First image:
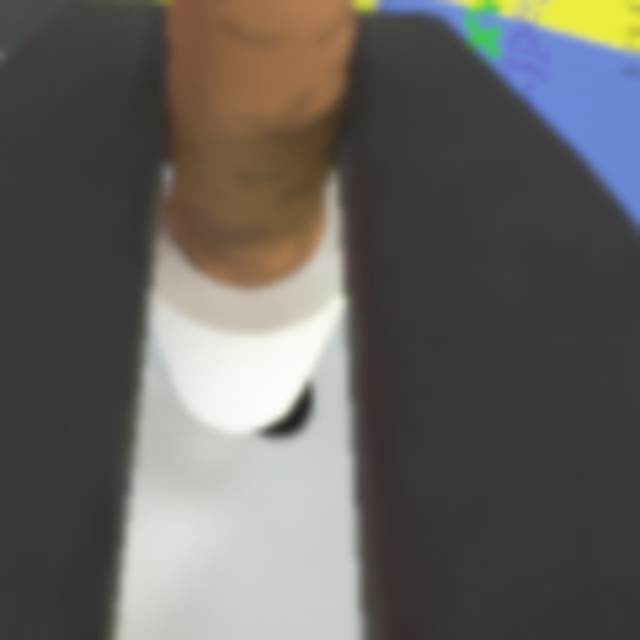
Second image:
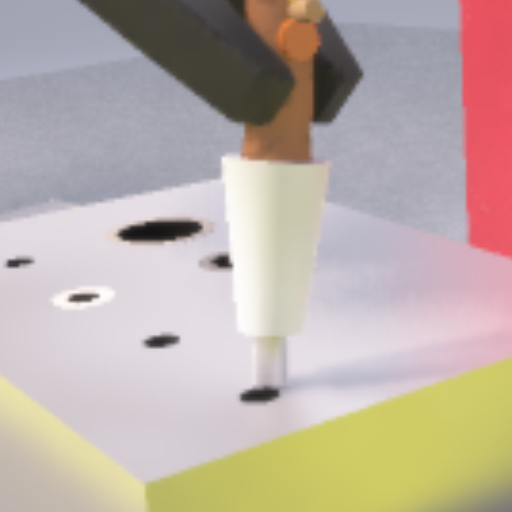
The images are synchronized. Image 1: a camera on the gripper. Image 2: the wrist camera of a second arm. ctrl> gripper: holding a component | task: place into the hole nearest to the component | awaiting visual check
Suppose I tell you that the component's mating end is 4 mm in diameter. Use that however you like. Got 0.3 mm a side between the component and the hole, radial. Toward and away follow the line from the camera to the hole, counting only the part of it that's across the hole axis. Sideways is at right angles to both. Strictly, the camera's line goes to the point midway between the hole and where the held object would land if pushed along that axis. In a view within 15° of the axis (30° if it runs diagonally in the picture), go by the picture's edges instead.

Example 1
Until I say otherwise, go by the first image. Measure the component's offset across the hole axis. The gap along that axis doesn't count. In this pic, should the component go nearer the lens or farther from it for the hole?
Farther
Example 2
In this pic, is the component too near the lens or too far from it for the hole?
Too near
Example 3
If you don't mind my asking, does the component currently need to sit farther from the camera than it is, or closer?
farther
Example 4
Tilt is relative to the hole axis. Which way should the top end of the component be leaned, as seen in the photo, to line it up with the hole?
Right
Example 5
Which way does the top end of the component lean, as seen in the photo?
Left
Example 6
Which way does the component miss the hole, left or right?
left
